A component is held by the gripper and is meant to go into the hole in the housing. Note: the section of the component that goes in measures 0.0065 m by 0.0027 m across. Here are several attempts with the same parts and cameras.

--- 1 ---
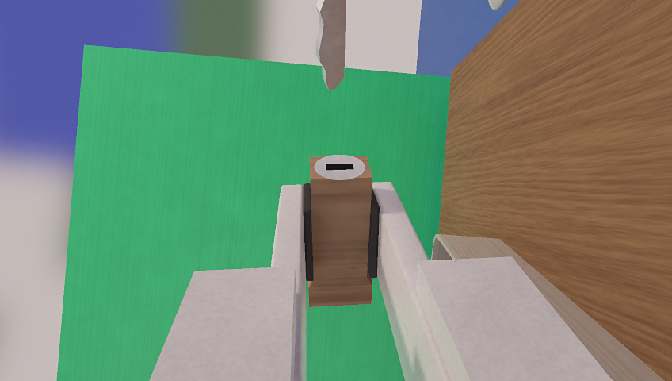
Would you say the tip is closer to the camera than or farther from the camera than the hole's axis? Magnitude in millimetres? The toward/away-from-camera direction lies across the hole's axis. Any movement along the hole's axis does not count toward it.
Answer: farther, 16.9 mm
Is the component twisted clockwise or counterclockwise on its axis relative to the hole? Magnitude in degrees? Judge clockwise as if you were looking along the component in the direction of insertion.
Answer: counterclockwise, 17°
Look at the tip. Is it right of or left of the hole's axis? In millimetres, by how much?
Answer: left, 2.4 mm
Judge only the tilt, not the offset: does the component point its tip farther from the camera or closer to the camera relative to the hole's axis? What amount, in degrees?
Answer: farther, 19°
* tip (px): [330, 86]
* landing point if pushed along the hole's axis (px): [330, 136]
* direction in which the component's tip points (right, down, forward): [-0.01, 0.61, 0.79]

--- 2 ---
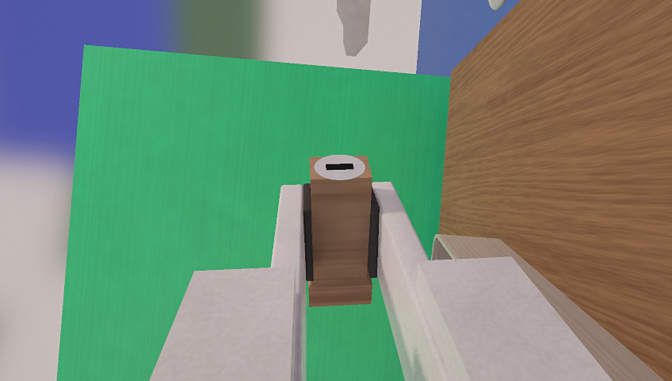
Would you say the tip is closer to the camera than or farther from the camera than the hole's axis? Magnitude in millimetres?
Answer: closer, 0.2 mm
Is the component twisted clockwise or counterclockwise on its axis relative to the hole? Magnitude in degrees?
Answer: clockwise, 3°
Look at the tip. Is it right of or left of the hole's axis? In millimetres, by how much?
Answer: right, 2.1 mm
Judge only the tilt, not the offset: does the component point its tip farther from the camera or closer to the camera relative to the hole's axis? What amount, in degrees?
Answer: farther, 11°
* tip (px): [350, 53]
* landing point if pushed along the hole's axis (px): [348, 167]
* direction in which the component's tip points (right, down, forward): [-0.03, 0.71, 0.70]

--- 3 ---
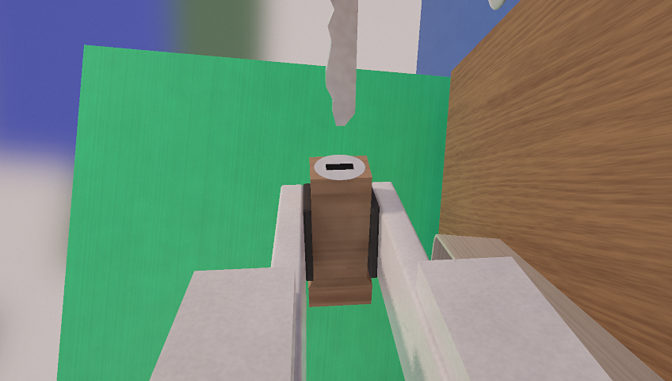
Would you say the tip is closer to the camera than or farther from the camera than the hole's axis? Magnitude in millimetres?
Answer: 0.0 mm
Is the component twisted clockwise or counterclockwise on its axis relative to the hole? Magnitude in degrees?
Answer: 0°
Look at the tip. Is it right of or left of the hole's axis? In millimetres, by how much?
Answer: 0.0 mm
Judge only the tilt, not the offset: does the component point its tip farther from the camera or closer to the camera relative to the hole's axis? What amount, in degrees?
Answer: 0°
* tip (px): [340, 123]
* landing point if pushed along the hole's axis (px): [339, 166]
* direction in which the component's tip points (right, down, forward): [-0.01, 0.83, 0.55]

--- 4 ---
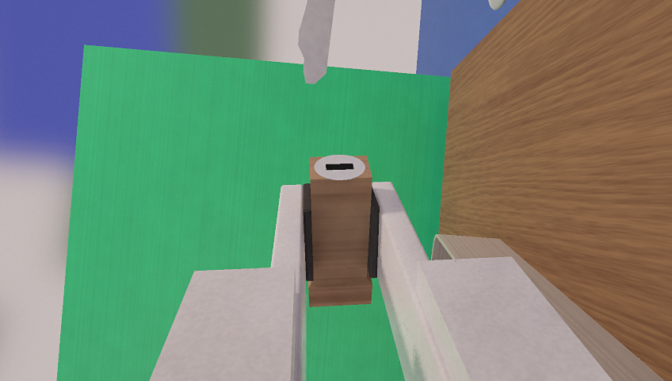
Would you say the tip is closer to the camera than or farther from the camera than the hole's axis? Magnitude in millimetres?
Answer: farther, 3.1 mm
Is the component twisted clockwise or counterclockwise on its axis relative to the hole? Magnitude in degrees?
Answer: clockwise, 1°
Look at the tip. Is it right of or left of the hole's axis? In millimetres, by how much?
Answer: left, 6.7 mm
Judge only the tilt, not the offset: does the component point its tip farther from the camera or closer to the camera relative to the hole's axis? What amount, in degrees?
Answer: farther, 17°
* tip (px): [310, 79]
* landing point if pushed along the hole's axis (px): [312, 161]
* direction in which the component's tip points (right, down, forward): [-0.13, 0.63, 0.76]

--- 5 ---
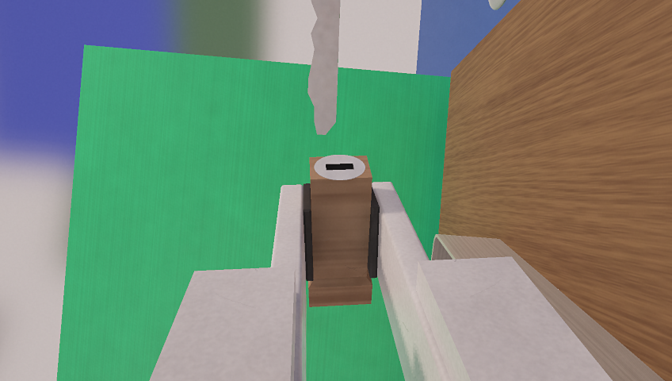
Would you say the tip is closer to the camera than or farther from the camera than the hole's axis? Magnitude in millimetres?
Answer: closer, 0.3 mm
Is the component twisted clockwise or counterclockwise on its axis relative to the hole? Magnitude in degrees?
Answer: clockwise, 5°
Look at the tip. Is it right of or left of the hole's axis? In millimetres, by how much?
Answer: left, 4.3 mm
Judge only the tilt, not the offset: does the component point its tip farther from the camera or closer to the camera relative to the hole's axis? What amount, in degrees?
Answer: closer, 15°
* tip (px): [321, 133]
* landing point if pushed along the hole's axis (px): [322, 167]
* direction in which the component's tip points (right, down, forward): [-0.04, 0.95, 0.32]

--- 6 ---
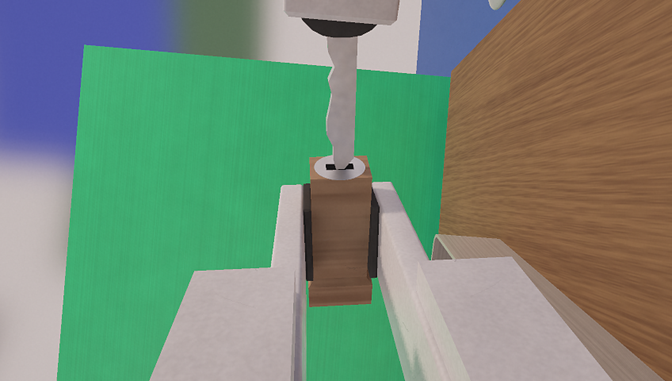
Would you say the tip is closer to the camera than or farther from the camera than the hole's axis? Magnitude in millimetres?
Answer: 0.0 mm
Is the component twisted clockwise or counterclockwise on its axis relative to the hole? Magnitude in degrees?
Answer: 0°
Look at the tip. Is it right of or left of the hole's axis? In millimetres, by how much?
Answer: 0.0 mm
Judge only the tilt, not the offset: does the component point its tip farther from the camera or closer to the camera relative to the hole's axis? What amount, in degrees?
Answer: 0°
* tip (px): [339, 166]
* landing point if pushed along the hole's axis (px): [339, 167]
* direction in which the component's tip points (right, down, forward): [-0.01, 0.83, 0.55]

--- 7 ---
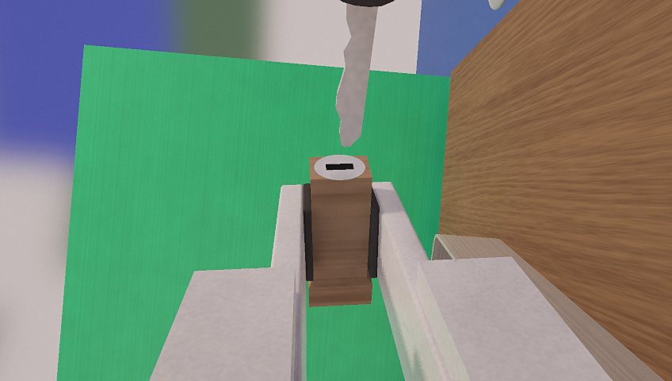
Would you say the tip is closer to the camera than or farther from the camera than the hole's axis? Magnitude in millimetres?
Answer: farther, 0.9 mm
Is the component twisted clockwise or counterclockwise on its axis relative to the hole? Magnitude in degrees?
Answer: clockwise, 3°
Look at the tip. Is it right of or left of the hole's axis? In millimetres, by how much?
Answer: right, 1.3 mm
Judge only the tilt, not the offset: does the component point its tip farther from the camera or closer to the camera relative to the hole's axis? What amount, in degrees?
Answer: closer, 2°
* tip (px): [345, 144]
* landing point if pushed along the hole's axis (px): [345, 165]
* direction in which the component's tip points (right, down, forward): [-0.10, 0.85, 0.51]

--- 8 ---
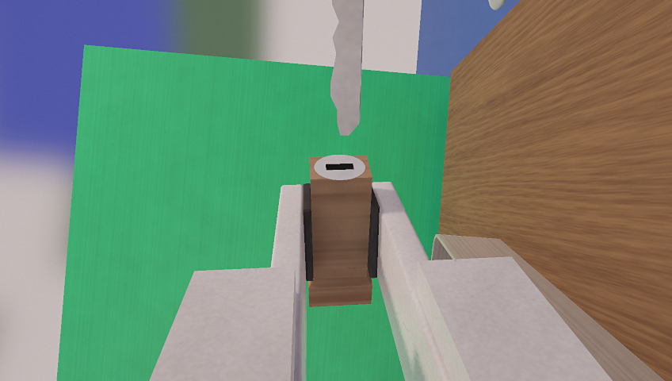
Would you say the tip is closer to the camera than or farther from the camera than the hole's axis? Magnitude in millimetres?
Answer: 0.0 mm
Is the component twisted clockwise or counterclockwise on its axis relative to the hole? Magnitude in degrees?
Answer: clockwise, 12°
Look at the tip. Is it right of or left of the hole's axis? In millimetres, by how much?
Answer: right, 1.2 mm
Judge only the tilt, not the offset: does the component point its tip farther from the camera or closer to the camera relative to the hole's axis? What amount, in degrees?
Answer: 0°
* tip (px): [345, 132]
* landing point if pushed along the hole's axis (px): [344, 167]
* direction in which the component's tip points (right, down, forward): [-0.01, 0.84, 0.55]
